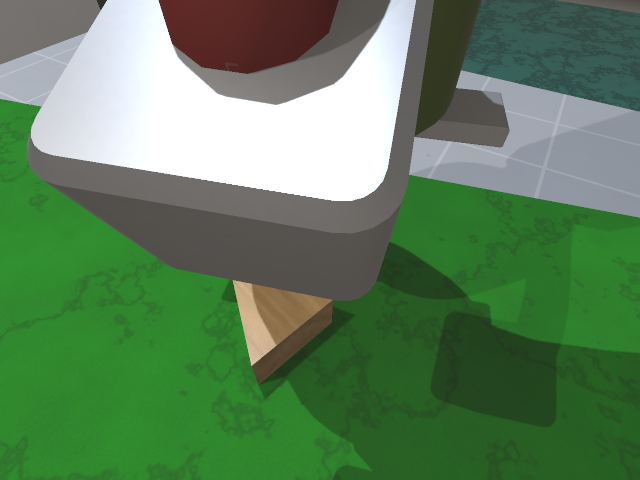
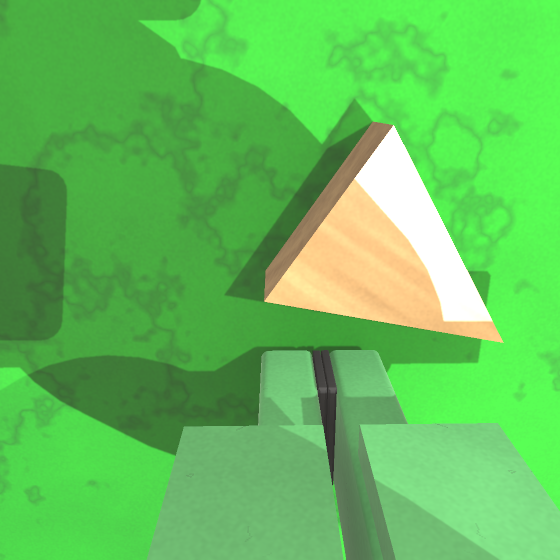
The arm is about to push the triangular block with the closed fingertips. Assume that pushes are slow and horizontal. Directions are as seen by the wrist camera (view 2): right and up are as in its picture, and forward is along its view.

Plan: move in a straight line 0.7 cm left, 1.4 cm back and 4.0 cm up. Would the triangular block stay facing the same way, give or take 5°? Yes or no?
No

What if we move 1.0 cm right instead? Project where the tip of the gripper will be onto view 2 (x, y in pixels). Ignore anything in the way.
(361, 395)

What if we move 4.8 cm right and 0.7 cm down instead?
(523, 424)

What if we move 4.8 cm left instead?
(114, 395)

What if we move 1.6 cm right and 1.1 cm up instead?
(387, 348)
